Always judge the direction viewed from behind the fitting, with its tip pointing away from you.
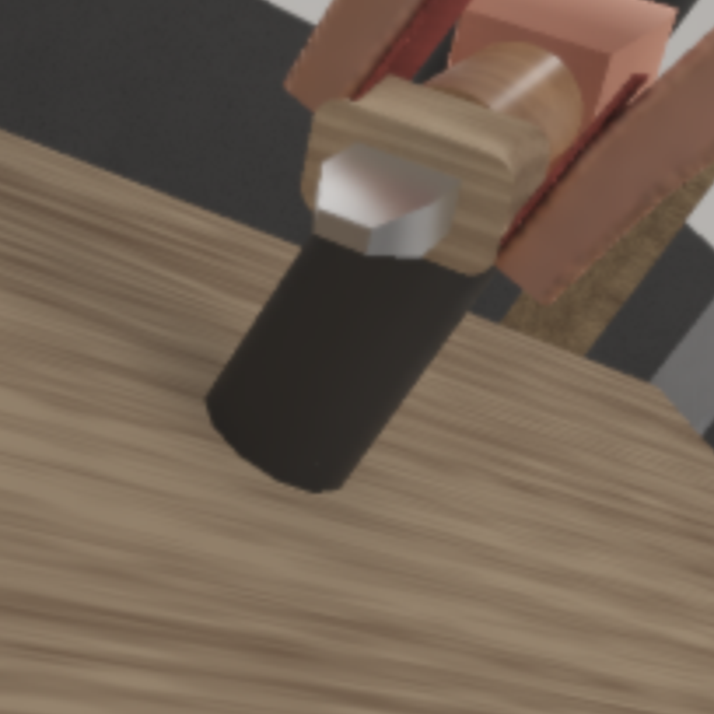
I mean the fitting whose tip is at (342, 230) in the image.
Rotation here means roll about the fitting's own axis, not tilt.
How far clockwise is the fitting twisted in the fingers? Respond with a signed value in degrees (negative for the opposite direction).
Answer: 21.5
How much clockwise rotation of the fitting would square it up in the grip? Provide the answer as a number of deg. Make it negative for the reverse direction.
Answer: -21.5
